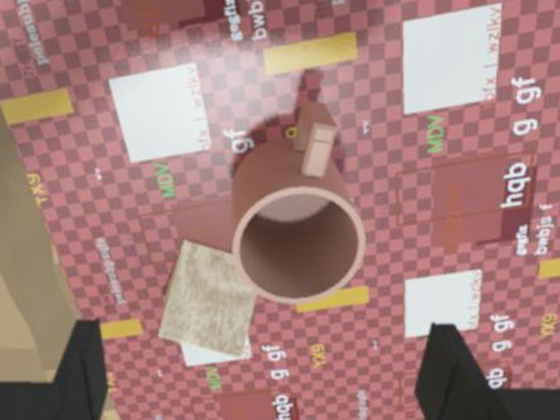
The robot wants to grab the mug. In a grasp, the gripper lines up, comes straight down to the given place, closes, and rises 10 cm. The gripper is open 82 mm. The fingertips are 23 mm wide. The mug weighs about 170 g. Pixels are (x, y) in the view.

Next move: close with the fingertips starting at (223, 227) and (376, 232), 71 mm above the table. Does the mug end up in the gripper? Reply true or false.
true
